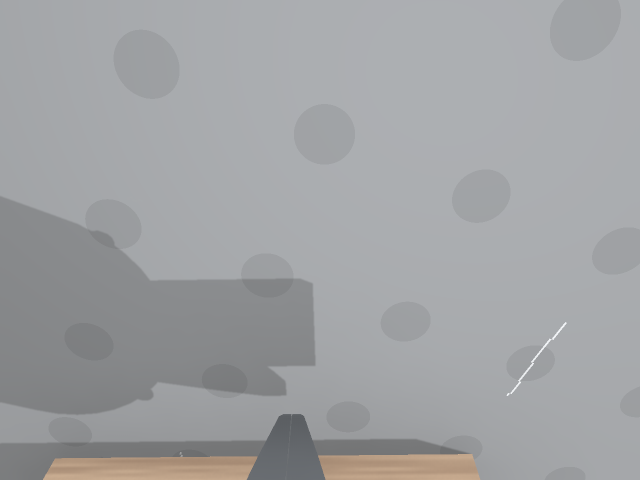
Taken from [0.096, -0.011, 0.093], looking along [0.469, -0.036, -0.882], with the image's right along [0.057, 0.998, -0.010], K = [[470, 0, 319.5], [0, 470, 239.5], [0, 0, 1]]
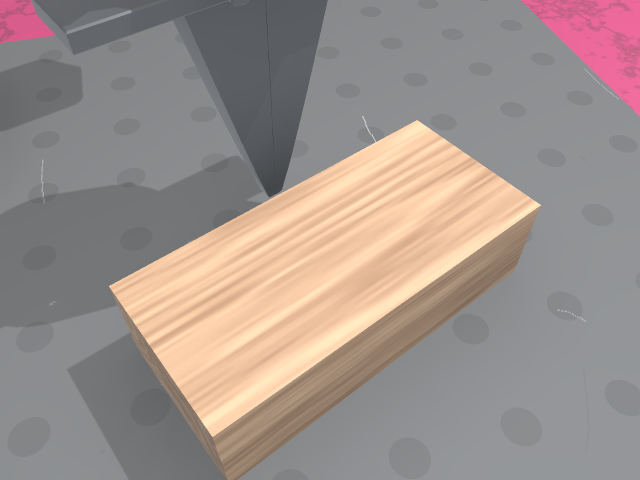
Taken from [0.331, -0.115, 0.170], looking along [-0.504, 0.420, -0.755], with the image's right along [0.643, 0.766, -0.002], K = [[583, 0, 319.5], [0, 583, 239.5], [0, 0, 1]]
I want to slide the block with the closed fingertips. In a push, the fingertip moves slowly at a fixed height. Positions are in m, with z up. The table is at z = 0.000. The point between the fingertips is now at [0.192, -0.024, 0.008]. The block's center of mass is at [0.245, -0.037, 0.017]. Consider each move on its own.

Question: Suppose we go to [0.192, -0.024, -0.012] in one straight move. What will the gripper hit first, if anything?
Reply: The table

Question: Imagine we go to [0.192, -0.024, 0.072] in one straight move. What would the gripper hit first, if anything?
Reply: Nothing

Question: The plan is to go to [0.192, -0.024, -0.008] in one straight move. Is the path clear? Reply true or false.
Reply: false

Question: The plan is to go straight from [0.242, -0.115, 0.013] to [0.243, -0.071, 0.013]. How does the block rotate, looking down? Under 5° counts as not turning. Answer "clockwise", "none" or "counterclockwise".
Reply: none

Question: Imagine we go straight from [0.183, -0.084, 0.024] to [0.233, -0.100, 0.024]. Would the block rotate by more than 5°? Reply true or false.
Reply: true

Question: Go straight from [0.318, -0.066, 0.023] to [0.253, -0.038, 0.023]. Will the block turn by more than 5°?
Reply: No.

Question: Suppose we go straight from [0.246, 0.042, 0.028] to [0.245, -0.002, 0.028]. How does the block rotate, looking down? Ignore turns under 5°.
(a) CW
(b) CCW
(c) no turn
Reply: c

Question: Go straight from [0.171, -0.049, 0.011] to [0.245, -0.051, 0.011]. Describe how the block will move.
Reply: It slides, and turns counterclockwise by about 15° (seen from above).

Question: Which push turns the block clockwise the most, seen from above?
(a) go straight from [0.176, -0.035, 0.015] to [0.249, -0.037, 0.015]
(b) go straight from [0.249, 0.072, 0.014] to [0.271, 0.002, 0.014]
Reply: (b)

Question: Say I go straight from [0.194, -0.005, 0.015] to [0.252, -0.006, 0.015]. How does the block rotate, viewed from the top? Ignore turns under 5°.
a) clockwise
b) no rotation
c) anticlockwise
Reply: a
